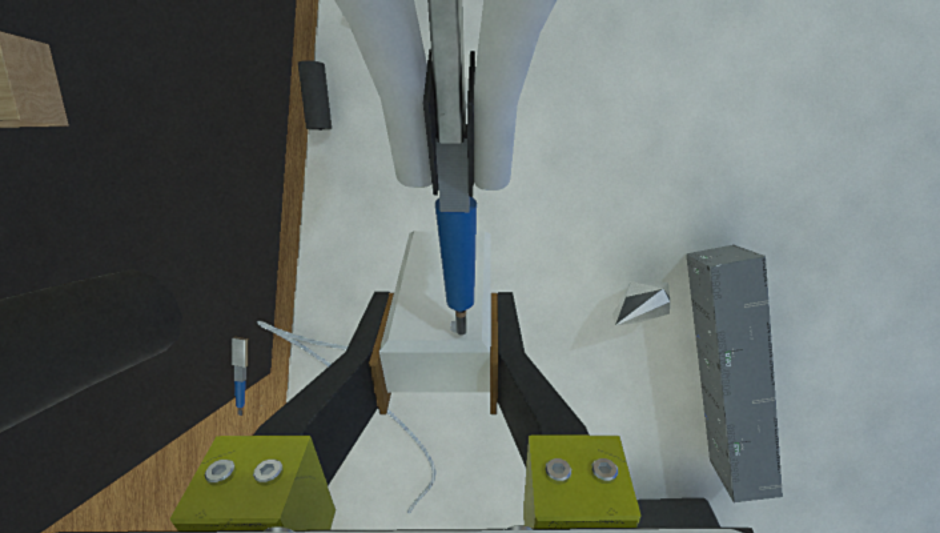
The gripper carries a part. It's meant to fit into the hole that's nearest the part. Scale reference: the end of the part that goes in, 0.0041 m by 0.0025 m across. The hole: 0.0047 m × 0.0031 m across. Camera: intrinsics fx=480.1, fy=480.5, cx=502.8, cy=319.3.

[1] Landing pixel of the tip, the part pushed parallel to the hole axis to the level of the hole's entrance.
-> (462, 335)
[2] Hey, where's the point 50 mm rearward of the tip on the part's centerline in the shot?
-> (451, 103)
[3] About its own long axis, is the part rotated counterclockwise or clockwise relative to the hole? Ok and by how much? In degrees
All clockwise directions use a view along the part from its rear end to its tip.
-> Can't tell exactly from this view: somewhere between 5° clockwise and 23° counterclockwise. I'd look again from closer, or from another side.
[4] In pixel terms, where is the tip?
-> (461, 329)
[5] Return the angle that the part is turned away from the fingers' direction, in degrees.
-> 22°
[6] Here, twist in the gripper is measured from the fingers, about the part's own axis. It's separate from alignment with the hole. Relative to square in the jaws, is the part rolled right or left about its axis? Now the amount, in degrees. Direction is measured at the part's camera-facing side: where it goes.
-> Can't tell exactly from this view: somewhere between 19° left and 9° right. I'd look again from closer, or from another side.
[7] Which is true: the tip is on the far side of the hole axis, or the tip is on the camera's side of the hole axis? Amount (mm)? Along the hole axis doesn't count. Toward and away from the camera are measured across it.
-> Camera's side, 3.6 mm
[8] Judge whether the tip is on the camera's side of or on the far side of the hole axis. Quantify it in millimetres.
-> Camera's side, 3.6 mm
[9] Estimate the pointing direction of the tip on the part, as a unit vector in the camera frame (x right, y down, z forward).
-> [-0.02, 0.76, 0.65]
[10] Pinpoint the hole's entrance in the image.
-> (457, 325)
